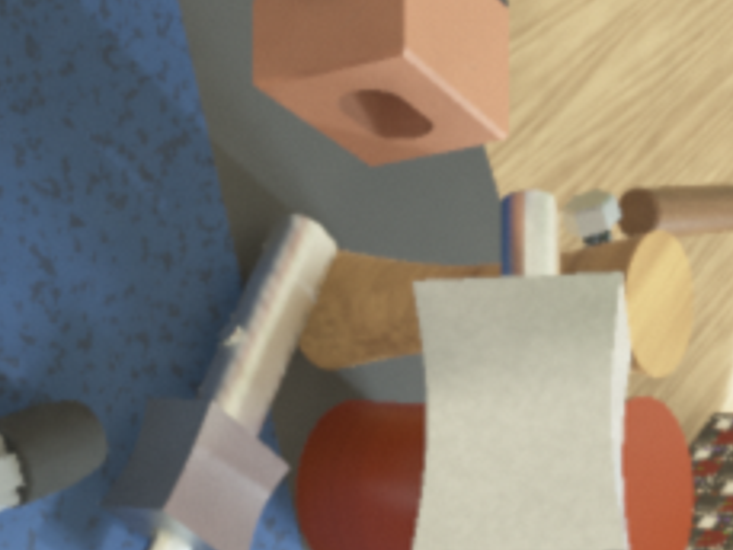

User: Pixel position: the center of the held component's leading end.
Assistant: (530, 208)
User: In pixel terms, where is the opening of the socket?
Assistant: (385, 115)
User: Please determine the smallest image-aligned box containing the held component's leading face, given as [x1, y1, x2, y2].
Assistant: [502, 190, 557, 224]
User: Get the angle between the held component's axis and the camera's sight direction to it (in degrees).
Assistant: 69 deg
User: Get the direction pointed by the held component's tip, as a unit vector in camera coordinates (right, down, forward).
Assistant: [0.00, -0.99, 0.12]
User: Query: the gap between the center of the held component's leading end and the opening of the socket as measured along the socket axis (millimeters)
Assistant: 1.1 mm
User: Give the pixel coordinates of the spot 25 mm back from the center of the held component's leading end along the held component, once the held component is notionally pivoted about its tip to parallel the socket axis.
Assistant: (531, 485)
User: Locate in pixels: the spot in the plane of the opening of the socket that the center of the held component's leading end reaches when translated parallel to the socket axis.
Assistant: (530, 195)
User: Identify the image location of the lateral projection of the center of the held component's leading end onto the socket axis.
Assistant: (385, 129)
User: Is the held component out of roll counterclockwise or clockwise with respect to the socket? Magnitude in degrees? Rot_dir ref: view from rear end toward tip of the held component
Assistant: clockwise, 19 deg
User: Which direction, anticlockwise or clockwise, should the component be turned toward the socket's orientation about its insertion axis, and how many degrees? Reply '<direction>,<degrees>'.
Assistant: anticlockwise,19
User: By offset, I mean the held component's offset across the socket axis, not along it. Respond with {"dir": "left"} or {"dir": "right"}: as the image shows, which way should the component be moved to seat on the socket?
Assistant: {"dir": "left"}
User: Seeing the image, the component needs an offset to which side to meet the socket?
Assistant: The left
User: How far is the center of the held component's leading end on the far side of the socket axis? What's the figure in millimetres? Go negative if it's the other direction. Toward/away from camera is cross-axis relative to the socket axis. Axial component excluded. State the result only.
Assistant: 16.5
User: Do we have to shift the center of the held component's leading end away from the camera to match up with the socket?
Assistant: no
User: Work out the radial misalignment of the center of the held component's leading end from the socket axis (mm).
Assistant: 20.4 mm
